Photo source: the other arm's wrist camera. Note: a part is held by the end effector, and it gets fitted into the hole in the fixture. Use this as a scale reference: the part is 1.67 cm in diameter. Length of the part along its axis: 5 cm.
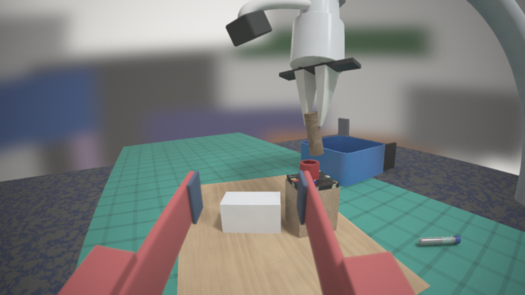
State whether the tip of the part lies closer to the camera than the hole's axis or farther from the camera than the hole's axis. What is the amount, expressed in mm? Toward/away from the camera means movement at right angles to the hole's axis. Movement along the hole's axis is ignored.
Hard to tell from this view: somewhere between 17.0 mm closer and 2.0 mm farther. A closer look or another angle would help.
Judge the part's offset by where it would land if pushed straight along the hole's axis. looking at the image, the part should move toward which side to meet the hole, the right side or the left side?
the left side
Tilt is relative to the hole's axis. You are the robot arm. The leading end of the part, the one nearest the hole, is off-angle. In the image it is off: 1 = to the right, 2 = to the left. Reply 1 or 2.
1
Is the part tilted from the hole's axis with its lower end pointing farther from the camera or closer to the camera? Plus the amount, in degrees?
2 degrees farther
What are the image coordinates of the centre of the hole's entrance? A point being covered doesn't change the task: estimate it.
(309, 162)
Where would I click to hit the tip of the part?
(316, 153)
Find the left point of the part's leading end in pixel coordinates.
(310, 154)
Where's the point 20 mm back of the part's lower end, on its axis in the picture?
(314, 137)
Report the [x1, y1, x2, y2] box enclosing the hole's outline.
[302, 160, 316, 164]
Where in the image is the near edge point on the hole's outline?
(309, 164)
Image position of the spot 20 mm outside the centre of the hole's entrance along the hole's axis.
(309, 146)
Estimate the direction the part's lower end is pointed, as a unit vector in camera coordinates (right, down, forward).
[0.19, 0.96, 0.22]
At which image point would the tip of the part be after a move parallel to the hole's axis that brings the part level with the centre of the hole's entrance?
(316, 163)
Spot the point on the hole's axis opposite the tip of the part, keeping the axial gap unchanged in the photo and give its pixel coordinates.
(309, 152)
